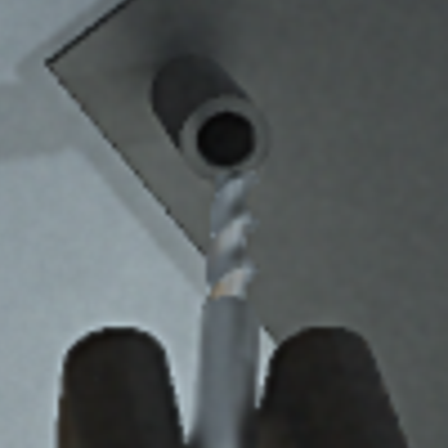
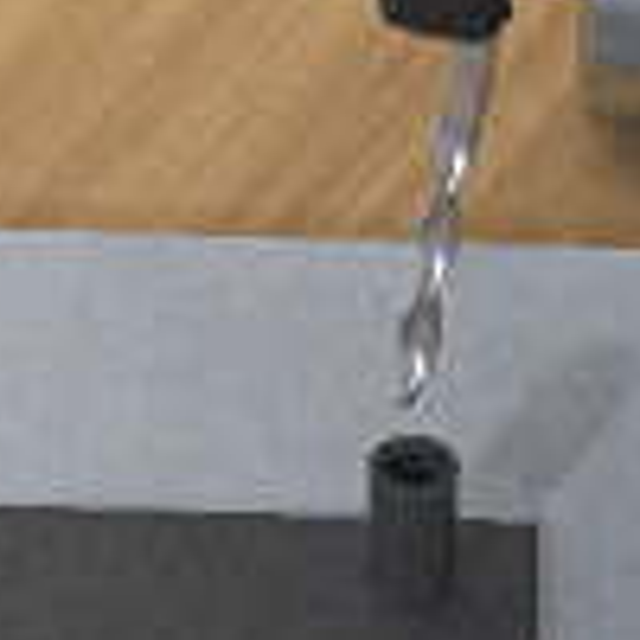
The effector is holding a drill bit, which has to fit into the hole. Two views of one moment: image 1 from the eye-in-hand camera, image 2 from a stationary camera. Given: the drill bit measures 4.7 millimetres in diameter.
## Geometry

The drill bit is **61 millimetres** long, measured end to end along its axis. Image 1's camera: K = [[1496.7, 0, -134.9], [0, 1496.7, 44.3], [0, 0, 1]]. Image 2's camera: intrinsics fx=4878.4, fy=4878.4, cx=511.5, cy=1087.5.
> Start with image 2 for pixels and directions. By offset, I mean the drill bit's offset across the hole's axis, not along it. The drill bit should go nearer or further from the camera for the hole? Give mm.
Nearer, 1.6 mm.
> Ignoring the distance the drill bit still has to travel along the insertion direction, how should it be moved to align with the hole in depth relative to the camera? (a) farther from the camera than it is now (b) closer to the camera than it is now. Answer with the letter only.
b
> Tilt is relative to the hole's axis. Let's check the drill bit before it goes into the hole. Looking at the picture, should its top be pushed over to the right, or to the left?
Left
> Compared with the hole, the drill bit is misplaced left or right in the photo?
Left
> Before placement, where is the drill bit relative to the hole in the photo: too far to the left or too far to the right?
It's too far to the left.
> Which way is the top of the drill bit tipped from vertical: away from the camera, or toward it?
away
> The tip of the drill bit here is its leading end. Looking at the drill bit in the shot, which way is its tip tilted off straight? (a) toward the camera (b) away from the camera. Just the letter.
a
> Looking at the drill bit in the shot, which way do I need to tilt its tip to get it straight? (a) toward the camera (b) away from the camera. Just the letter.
b
